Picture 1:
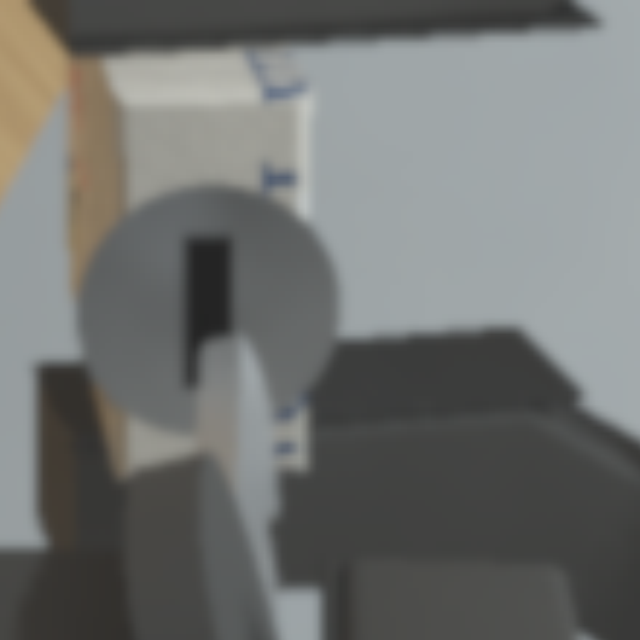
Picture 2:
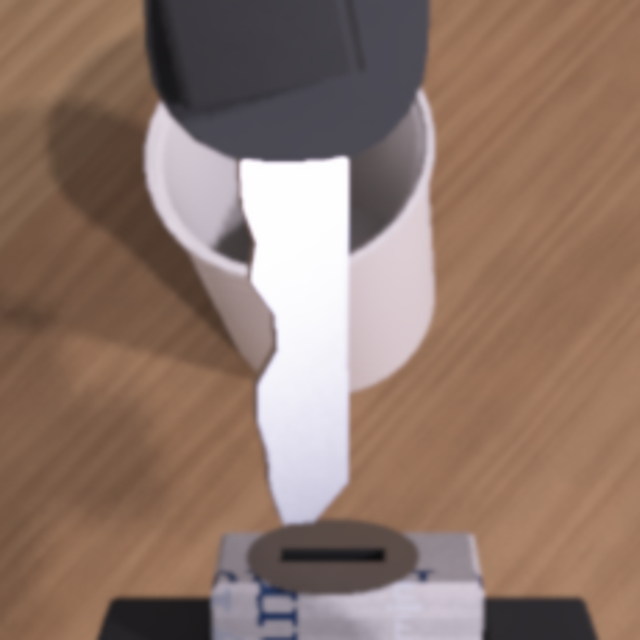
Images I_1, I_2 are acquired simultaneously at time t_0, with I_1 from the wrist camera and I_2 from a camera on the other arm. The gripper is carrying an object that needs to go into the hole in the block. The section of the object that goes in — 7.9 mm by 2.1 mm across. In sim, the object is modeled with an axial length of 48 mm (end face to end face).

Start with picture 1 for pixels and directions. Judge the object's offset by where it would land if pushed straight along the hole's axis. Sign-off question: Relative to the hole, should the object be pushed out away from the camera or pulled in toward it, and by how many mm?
In toward the camera, 3.2 mm
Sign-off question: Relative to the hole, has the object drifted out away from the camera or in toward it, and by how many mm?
Out away from the camera, 3.2 mm
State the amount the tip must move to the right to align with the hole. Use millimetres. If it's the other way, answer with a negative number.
-0.4
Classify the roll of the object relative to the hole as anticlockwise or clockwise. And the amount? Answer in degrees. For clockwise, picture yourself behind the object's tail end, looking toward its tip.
16° anticlockwise
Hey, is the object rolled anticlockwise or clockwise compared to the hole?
Anticlockwise
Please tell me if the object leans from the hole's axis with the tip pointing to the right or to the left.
Right
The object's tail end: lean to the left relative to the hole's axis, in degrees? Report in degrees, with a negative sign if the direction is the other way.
8
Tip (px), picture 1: [244, 388]
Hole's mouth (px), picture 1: [208, 311]
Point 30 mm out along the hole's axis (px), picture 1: [288, 535]
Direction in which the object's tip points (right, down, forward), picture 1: [0.01, -0.36, 0.93]
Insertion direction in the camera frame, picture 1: [-0.13, -0.36, 0.93]
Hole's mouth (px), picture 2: [332, 555]
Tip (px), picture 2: [295, 519]
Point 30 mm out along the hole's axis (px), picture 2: [331, 183]
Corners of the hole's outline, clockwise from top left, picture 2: [281, 548], [384, 548], [385, 562], [280, 562]
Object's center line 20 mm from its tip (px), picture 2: [291, 262]
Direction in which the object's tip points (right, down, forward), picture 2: [0.00, 0.95, 0.30]
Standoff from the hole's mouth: 3.9 mm
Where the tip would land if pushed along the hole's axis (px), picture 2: [296, 563]
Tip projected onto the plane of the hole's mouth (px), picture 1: [234, 363]
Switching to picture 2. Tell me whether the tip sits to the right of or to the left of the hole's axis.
Left
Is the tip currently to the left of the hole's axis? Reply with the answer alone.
Yes
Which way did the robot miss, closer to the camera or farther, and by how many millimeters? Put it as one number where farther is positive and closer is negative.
-1.3 mm
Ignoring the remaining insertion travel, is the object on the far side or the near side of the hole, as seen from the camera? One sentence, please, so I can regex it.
It is on the near side.
